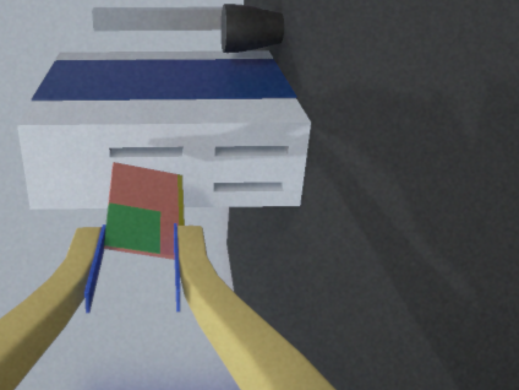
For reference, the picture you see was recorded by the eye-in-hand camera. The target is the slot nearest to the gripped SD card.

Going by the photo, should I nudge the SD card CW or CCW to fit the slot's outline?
Nudge it 17° CCW.
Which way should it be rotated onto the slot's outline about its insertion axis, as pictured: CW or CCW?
CCW
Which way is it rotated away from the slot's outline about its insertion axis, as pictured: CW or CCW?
CW
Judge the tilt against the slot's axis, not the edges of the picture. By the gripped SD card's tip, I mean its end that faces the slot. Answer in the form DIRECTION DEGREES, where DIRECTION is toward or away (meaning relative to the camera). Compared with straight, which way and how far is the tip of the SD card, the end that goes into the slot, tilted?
toward 15
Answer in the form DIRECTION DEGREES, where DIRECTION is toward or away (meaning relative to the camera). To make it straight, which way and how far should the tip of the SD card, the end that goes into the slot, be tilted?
away 15
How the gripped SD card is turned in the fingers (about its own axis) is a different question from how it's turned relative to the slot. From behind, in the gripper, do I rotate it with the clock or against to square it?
against
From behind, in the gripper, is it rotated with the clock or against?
with
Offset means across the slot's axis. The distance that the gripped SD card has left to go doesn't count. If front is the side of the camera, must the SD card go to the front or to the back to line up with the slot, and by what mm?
To the front, 2.3 mm.
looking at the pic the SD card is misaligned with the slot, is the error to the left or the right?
to the right
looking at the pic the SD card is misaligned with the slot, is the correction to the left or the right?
to the left
